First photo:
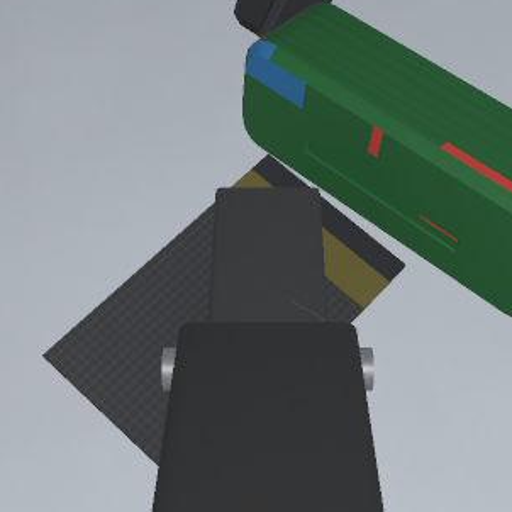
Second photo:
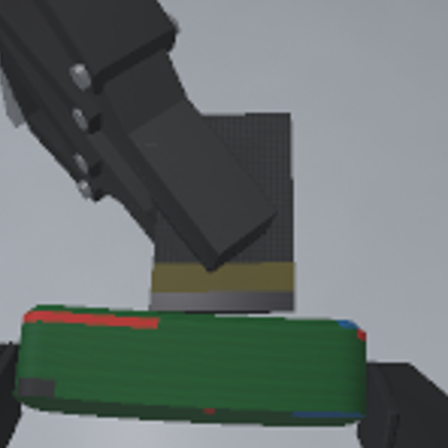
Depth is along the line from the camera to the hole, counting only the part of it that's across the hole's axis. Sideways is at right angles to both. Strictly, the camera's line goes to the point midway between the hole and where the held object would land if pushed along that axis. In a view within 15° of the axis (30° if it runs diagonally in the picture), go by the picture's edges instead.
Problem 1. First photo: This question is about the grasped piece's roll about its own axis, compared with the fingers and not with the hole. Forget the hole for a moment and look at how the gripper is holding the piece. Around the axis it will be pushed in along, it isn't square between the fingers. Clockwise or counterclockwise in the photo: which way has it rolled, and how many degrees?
clockwise, 14.3 degrees
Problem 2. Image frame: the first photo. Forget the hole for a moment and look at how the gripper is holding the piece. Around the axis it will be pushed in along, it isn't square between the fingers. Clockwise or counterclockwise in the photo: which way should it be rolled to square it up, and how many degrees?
counterclockwise, 14.3 degrees
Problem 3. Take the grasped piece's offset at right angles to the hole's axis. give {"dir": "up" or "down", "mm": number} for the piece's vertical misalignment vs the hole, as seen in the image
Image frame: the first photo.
{"dir": "up", "mm": 2.5}
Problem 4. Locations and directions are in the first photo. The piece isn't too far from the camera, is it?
Yes, it is.
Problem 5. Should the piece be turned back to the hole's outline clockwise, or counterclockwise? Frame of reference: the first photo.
counterclockwise
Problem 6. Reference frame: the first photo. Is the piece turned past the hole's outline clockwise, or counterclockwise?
clockwise
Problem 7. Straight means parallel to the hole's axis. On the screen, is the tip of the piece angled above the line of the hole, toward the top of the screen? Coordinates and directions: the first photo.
Yes
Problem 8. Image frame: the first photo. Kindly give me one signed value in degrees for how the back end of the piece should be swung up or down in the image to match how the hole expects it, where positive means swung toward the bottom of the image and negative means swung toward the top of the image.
-3.2°
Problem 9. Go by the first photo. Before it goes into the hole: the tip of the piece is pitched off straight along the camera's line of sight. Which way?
Toward the lens
